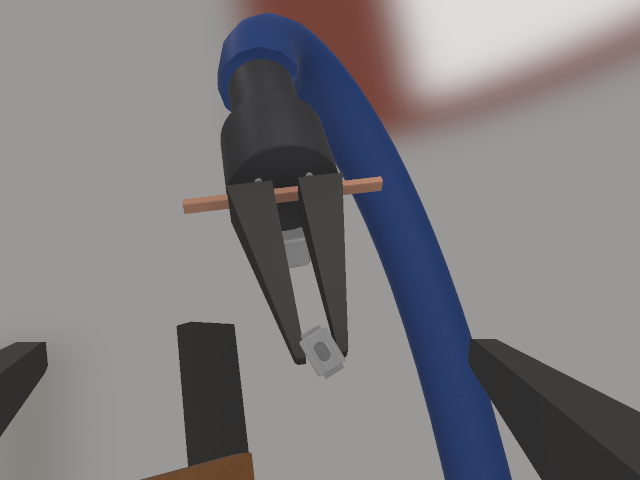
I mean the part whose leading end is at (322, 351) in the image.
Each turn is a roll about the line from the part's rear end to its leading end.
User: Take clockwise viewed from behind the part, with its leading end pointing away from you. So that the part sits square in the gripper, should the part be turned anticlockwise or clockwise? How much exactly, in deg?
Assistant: Anticlockwise, 22°
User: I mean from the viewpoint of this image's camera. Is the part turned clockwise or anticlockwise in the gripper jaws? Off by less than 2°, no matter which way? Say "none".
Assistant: Anticlockwise
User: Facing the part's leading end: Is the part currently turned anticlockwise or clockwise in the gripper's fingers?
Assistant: Anticlockwise
